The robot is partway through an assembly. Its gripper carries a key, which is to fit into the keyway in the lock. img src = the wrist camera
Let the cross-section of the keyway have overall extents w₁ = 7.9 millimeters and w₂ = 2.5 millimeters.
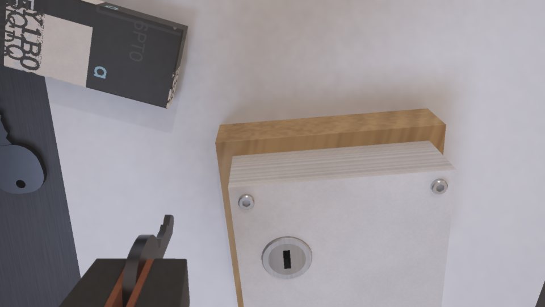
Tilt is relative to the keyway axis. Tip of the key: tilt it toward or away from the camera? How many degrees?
Toward, 3°

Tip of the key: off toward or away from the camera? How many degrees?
Away, 3°

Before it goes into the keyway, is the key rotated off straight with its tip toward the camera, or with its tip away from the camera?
It's rotated with its tip away from the camera.

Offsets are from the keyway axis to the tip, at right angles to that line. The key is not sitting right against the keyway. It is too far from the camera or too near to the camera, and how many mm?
Too near to the camera, by 14.4 mm.

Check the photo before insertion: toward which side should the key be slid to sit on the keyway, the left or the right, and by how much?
The right, 40.4 mm

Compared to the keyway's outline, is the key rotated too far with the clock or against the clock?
with

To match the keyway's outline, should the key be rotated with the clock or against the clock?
against

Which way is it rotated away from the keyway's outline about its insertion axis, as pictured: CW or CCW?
CW
